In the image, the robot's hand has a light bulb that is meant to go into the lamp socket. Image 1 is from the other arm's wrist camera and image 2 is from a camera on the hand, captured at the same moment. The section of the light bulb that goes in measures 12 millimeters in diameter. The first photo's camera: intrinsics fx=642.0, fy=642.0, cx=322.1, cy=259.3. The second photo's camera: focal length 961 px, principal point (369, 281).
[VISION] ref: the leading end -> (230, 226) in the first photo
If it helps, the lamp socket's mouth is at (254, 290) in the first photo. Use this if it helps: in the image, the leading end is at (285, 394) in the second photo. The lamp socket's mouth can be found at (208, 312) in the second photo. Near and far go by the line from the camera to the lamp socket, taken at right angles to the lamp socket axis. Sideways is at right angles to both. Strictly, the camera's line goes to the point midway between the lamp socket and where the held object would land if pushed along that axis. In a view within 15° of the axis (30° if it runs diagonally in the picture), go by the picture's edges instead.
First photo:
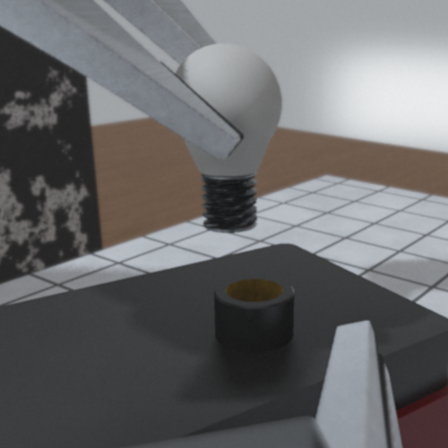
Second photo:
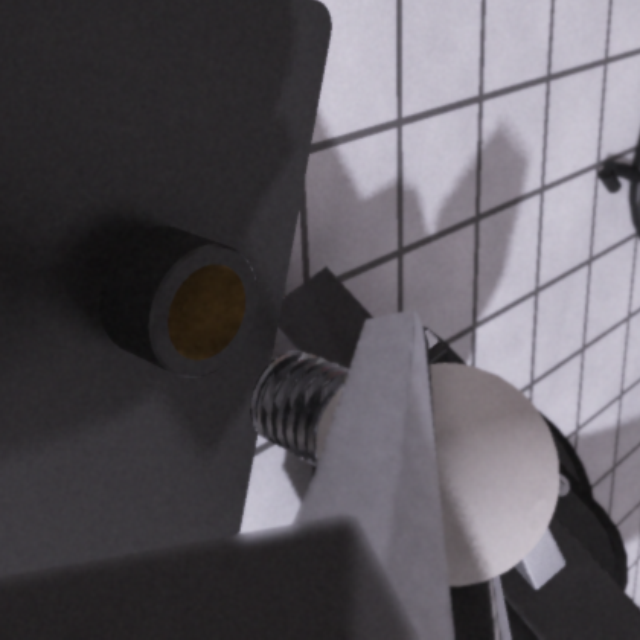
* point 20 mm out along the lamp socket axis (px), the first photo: (254, 206)
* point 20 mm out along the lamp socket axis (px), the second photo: (316, 357)
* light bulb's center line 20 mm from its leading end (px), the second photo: (406, 452)
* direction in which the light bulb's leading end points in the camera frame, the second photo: [-0.72, -0.23, 0.66]
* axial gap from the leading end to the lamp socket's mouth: 16.4 mm
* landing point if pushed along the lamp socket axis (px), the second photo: (199, 355)
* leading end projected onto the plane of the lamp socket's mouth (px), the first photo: (231, 295)
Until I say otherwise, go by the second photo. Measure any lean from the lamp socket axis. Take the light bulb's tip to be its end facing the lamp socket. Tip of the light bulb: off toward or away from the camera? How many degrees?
Away, 3°
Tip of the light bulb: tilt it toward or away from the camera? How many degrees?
Toward, 3°
